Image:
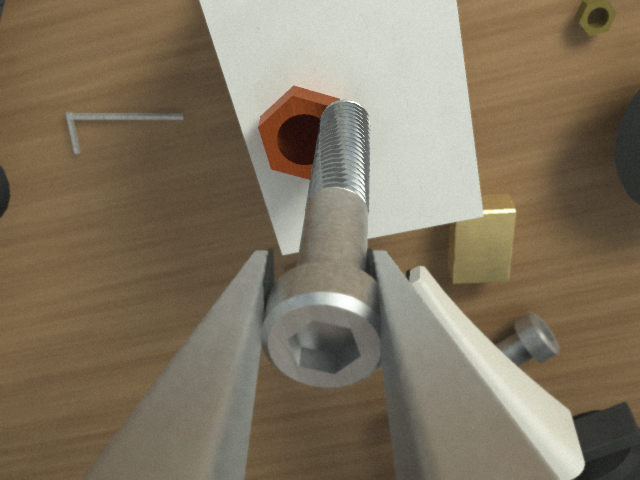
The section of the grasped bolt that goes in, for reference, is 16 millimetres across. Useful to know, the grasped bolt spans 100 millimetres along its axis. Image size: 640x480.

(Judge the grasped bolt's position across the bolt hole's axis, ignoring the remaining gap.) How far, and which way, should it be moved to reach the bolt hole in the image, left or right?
13 mm left
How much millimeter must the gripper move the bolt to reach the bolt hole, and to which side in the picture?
13 mm to the left
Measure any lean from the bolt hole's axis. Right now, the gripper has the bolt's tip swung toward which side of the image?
Right
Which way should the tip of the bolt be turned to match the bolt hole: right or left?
Left
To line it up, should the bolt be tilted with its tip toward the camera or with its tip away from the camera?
Tilt it 2° with its tip away from the camera.
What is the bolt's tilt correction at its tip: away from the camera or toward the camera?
The tip needs 2° away from the camera.
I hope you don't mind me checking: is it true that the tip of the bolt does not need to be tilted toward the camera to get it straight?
Yes
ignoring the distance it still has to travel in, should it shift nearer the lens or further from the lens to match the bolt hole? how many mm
further from the lens, 7 mm
